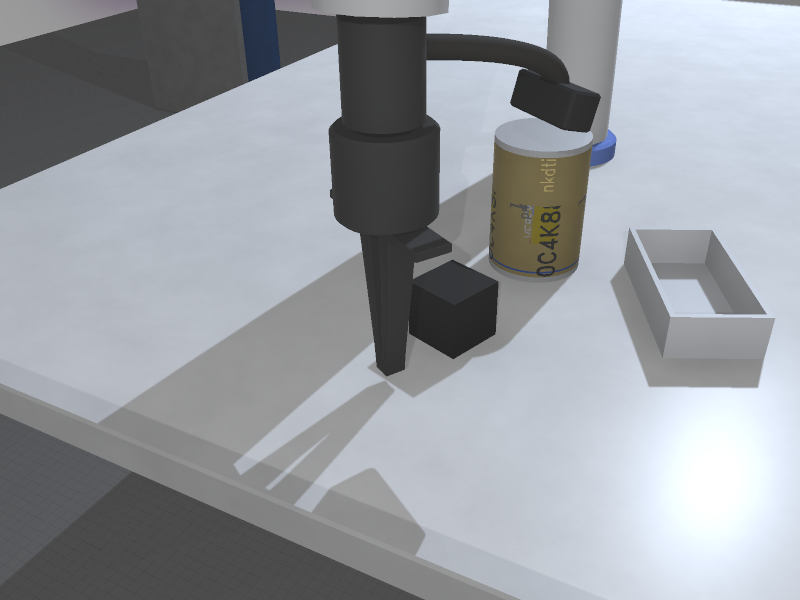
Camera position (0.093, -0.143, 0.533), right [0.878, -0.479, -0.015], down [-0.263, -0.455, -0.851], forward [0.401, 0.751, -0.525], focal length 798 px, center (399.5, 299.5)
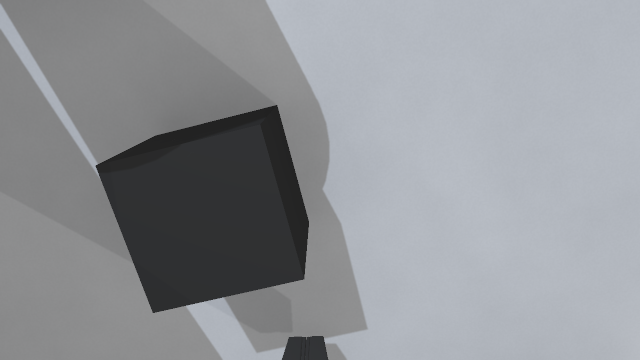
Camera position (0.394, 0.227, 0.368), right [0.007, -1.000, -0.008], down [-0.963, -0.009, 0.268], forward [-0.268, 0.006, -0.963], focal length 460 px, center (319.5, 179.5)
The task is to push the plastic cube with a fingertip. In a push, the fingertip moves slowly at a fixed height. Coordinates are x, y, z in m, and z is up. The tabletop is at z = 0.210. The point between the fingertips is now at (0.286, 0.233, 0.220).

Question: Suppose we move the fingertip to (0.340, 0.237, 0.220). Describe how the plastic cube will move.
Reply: It slides, and turns counterclockwise by about 20° (seen from above).

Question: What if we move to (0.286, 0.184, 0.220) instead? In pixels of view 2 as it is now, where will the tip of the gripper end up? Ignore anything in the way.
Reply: (436, 354)
